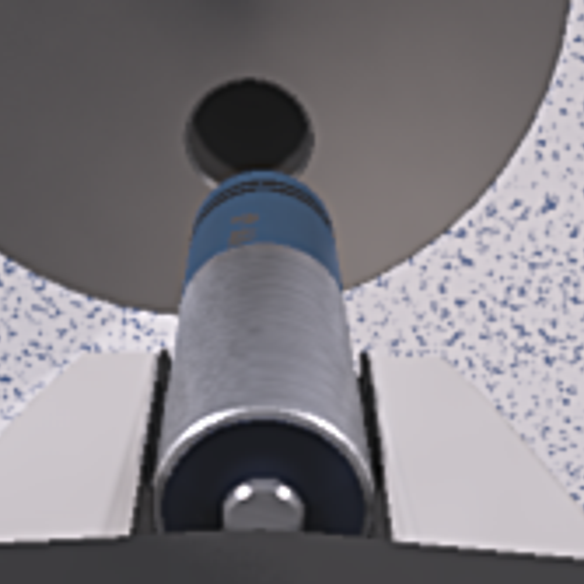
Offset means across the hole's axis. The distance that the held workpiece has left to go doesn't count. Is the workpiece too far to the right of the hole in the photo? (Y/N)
Y
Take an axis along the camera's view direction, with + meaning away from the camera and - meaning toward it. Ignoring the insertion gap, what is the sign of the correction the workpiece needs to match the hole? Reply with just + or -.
+
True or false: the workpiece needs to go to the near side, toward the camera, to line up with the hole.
False
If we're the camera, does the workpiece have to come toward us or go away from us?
away from us
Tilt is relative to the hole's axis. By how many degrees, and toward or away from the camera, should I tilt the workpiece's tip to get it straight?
5.2 degrees, toward the camera.
